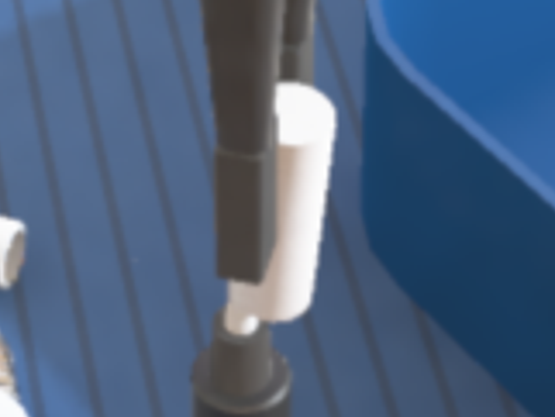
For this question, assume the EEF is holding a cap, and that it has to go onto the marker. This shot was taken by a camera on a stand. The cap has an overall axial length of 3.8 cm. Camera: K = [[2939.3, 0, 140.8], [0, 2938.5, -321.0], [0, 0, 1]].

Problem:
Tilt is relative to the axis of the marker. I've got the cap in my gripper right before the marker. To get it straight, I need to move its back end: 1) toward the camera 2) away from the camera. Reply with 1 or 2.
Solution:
2

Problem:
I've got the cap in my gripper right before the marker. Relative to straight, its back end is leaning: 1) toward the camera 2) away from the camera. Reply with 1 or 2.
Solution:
1

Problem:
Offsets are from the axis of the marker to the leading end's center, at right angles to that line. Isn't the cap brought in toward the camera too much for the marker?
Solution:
Yes

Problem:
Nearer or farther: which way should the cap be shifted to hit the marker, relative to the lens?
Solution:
Farther

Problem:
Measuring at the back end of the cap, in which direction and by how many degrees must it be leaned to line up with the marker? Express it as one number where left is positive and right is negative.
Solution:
+5°

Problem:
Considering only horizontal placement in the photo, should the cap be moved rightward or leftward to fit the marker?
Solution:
It should be moved leftward.

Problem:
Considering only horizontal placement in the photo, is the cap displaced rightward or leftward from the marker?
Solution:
It's displaced rightward.

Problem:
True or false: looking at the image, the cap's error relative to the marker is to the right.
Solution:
True
